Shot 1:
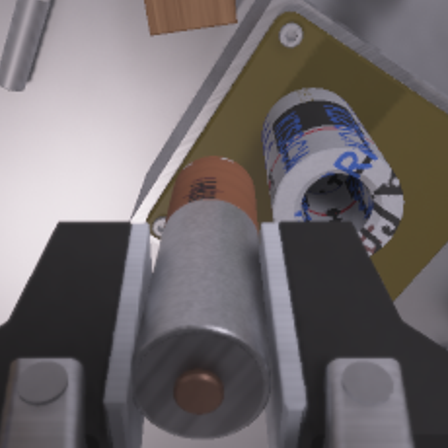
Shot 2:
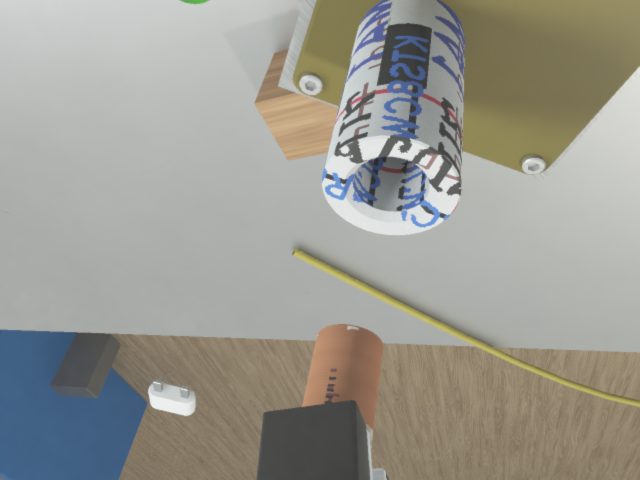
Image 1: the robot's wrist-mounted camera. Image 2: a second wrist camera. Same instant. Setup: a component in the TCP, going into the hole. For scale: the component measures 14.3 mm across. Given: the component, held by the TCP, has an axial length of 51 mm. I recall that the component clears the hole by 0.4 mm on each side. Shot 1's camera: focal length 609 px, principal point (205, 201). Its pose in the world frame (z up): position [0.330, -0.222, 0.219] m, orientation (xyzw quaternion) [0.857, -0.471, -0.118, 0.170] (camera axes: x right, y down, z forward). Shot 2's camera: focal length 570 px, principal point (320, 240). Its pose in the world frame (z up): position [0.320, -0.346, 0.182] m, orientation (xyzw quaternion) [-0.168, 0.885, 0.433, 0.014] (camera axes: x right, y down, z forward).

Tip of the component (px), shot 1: (214, 194)
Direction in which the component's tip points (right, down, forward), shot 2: [0.18, -0.76, 0.62]
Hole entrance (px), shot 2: (389, 191)
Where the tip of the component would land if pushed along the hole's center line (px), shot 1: (216, 158)
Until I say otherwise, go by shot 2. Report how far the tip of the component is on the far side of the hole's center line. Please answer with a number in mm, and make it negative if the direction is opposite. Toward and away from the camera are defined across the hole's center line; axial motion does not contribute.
27
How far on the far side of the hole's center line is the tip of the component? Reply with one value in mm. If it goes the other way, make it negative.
27
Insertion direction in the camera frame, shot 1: [0.04, -0.40, 0.91]
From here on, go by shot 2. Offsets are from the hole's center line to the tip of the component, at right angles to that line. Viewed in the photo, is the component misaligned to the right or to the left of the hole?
Left
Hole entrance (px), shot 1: (338, 210)
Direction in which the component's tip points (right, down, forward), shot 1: [0.04, -0.40, 0.92]
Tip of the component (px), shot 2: (350, 340)
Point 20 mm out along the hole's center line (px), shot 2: (378, 273)
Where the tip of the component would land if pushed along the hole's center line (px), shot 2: (361, 271)
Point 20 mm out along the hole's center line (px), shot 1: (355, 256)
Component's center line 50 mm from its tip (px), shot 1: (199, 387)
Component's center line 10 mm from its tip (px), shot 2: (343, 384)
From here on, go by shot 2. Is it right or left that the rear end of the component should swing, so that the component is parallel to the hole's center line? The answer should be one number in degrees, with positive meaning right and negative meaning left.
0
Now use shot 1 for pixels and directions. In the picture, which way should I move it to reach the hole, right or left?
right
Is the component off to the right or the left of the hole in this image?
The left
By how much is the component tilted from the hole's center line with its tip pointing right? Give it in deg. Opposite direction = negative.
0
